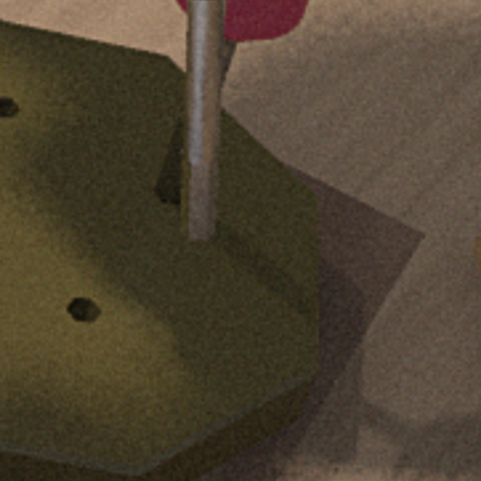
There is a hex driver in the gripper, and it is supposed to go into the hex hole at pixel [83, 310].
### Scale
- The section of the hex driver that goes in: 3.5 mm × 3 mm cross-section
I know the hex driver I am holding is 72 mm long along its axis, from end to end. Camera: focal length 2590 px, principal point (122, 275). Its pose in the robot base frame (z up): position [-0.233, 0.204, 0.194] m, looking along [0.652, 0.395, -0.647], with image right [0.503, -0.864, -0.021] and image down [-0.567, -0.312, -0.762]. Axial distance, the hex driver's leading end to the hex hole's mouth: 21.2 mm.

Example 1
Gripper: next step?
Swing the hex driver's tail end 13° right and 2° closer to the camera, pivoting on its tip. Twist it 7° counterclockwise, as seen from its tail end. Shift the hex driver 8 mm left and 5 mm farther from the camera. Then guide it straight in.
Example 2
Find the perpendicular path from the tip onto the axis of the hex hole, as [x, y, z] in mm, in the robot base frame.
[2.6, 9.3, 2.5]
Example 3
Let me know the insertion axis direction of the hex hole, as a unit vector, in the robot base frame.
[-0.02, 0.26, -0.96]
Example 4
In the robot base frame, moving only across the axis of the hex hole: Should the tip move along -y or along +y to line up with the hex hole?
+y
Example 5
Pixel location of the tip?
(197, 232)
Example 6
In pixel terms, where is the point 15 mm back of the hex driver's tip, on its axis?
(202, 111)
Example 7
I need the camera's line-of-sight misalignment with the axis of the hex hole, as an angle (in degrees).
43
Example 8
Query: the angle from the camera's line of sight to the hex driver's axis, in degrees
49
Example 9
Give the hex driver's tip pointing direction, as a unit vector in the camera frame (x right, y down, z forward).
[-0.01, 0.74, 0.67]
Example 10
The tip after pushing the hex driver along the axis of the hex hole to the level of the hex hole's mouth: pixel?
(148, 371)
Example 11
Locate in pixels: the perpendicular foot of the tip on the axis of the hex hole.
(128, 169)
